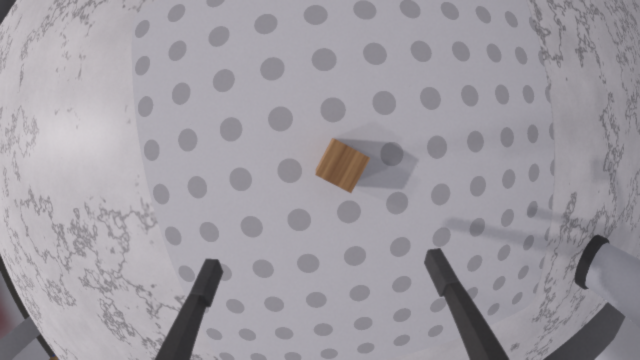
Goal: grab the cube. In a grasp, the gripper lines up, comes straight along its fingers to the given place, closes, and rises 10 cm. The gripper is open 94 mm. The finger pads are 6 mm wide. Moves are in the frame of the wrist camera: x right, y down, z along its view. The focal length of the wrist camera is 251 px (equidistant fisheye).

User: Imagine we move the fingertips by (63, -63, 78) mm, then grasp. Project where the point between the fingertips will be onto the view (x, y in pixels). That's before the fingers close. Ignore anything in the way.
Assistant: (404, 147)

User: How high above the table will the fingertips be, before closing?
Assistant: 5 mm

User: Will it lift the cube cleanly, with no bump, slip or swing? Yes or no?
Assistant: No
